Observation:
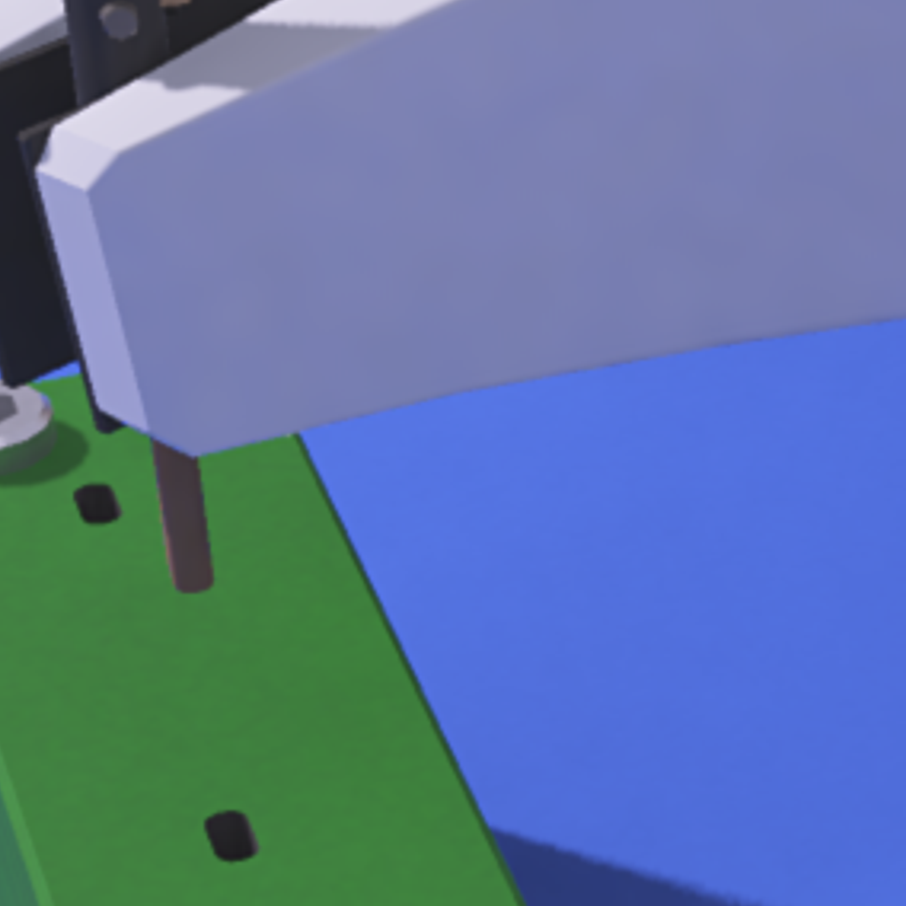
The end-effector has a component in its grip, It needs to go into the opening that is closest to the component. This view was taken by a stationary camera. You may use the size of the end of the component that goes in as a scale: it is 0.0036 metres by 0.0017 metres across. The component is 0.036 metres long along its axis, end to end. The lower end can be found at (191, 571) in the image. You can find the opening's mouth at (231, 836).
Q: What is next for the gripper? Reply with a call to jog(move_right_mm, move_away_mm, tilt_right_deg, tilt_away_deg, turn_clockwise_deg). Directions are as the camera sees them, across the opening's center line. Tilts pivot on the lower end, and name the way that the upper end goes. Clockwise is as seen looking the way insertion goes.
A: jog(0.0, 0.0, -1, 0, -5)

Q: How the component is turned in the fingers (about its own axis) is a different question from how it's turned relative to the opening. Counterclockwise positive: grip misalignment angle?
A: -28°

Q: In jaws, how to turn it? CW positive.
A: -28°

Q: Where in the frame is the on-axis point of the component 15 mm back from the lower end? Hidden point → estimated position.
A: (147, 250)

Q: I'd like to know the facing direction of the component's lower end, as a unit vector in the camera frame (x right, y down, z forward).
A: [-0.04, 0.82, 0.57]

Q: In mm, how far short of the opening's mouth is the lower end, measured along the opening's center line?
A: 14 mm

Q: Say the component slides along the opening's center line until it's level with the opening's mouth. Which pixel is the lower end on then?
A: (231, 836)

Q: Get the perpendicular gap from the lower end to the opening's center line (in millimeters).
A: 0
